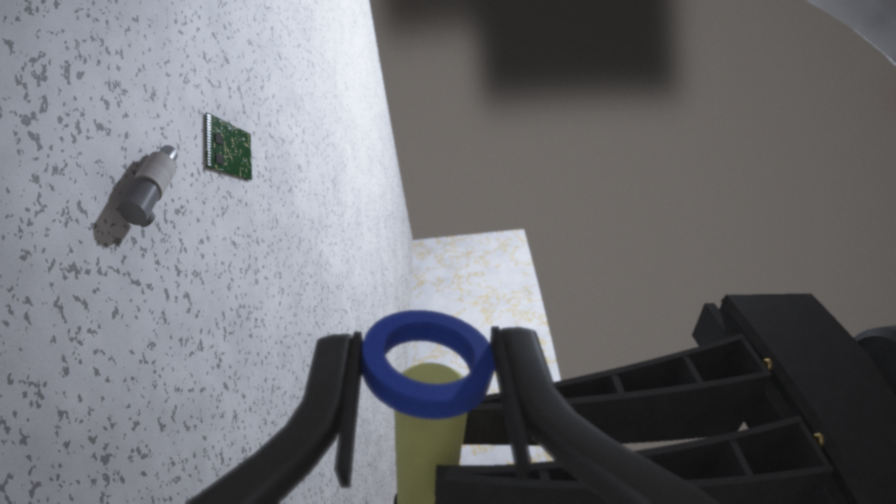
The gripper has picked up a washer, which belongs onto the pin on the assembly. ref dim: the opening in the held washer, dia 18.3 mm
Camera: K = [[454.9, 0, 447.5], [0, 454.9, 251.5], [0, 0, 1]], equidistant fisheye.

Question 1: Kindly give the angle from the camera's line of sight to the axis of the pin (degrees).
44.4°
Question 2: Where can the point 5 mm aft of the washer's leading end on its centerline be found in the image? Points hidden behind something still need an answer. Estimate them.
[429, 352]
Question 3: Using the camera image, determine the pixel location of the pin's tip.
[432, 382]
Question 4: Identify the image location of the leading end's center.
[426, 370]
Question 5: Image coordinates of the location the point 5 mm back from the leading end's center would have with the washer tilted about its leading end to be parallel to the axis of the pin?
[427, 352]
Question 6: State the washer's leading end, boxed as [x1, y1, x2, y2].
[361, 329, 489, 420]
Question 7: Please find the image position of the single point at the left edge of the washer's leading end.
[361, 360]
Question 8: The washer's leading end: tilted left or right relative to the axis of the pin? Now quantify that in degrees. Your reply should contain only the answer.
left, 6.2°
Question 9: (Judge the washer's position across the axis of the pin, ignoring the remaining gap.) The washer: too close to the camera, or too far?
Too close
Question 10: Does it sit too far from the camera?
No.
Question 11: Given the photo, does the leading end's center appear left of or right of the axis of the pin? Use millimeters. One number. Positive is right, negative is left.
-1
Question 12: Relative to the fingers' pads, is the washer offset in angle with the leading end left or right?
left
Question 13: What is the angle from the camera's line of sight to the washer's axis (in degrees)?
46.4°
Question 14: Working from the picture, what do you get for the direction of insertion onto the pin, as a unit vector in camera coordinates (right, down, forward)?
[-0.06, 0.87, 0.49]
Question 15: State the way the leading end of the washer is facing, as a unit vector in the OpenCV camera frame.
[-0.17, 0.86, 0.48]
